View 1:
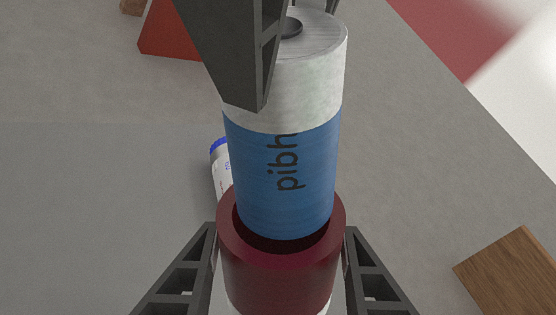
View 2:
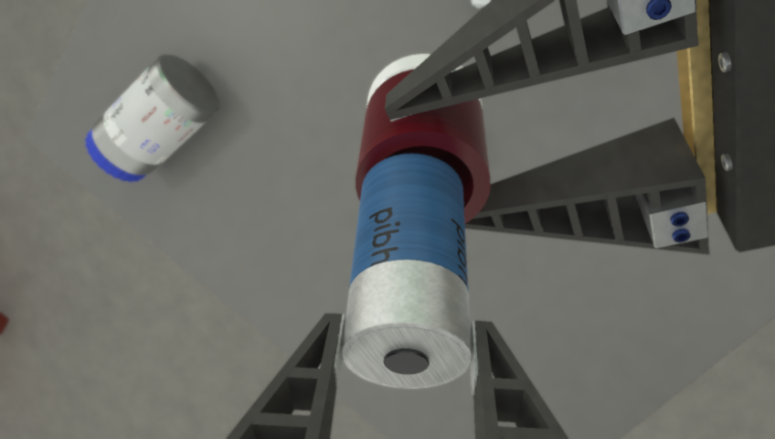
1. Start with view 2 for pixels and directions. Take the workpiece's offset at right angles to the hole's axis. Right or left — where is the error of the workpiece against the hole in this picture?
Left
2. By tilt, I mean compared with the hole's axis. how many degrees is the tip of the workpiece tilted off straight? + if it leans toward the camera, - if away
+3°
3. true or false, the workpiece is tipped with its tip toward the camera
true
